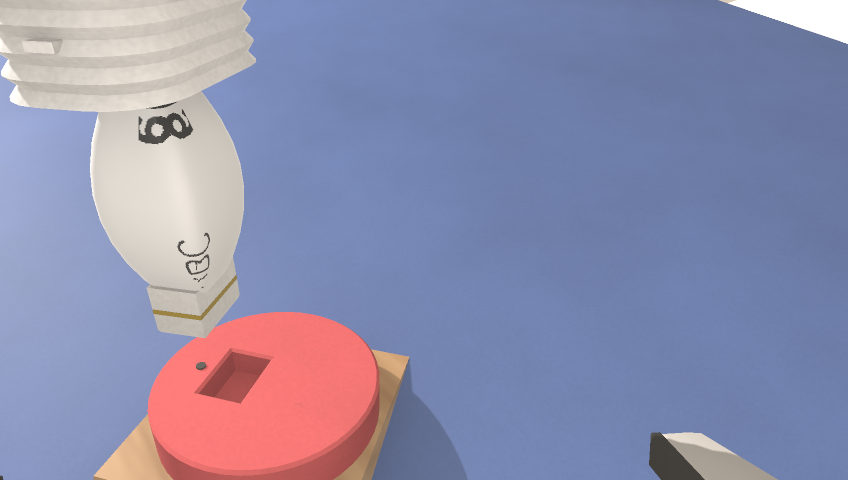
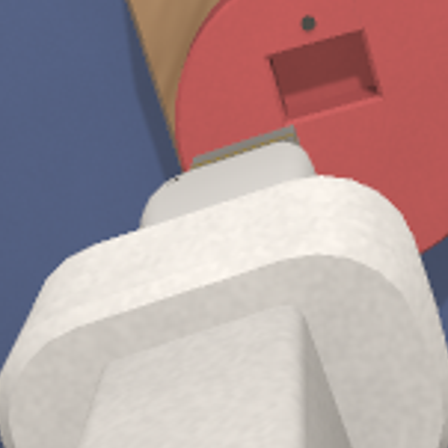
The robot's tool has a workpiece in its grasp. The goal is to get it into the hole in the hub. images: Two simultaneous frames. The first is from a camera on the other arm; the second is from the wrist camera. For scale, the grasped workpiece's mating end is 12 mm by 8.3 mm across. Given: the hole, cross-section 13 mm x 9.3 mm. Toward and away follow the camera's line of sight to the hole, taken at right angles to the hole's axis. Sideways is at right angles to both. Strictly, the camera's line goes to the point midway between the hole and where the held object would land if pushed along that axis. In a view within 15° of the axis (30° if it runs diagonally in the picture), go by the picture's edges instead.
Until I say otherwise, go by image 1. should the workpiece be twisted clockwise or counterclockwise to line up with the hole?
clockwise

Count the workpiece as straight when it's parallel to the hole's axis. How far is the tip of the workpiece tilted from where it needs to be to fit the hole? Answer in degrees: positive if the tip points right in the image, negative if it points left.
+2°

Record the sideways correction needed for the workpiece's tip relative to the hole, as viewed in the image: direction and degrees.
Left, 2°

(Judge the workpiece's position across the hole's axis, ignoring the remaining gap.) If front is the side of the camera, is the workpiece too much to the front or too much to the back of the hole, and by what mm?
Too much to the front, 9.0 mm.

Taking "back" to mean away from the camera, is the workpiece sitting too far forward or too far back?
too far forward

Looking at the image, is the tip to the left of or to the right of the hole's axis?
Left

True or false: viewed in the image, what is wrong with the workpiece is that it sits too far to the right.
False

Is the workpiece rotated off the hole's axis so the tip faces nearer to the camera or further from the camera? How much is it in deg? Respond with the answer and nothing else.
Nearer, 1°

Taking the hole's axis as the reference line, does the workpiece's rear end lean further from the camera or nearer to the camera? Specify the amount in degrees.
Further, 1°
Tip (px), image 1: (201,314)
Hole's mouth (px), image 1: (235,374)
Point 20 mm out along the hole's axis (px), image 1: (223,295)
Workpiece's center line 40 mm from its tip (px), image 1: (148,79)
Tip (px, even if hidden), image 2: (255,171)
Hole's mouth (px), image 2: (324,78)
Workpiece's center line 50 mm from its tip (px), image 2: (232,391)
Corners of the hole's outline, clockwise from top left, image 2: (268,59), (361,33), (379,96), (287,122)
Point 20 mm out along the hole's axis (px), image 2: (330,125)
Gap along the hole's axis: 23.1 mm
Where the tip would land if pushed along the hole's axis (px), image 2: (258,110)
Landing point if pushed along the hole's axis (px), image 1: (219,410)

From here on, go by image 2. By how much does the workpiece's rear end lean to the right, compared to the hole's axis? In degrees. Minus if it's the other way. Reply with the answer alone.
-1
